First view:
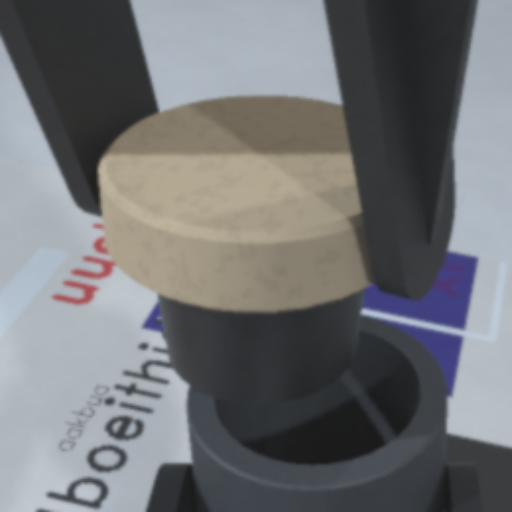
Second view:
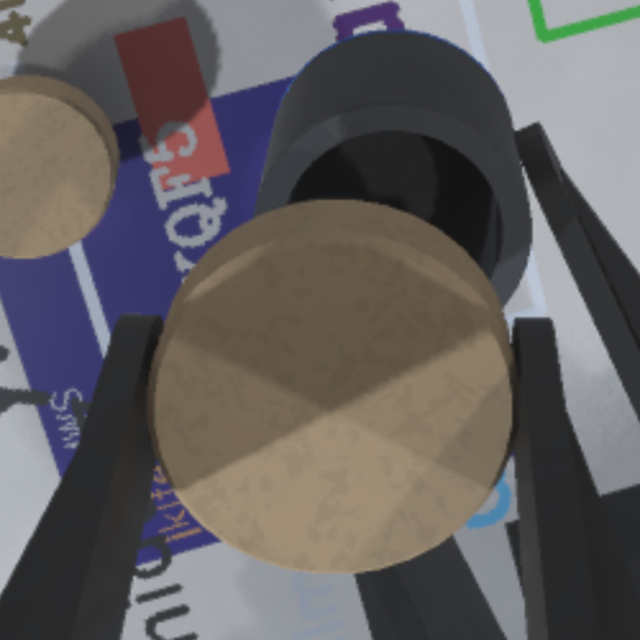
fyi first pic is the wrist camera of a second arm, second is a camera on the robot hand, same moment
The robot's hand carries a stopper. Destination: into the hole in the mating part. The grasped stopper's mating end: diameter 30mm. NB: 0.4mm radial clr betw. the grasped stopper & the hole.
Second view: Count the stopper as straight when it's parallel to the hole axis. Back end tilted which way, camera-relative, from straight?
Toward the camera.
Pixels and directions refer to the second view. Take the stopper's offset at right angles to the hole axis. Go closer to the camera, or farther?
Closer.
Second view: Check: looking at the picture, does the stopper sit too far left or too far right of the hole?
Too far left
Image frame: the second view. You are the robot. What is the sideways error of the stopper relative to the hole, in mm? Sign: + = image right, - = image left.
-7 mm
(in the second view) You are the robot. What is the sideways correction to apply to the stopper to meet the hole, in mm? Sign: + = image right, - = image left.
+7 mm
